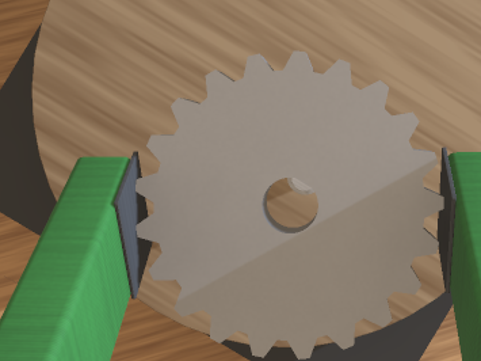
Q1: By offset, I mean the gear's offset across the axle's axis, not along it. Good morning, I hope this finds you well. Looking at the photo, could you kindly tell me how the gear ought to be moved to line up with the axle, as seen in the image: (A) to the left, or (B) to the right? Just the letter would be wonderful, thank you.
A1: A
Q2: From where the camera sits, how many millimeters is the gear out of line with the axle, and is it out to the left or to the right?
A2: 1 mm, to the right
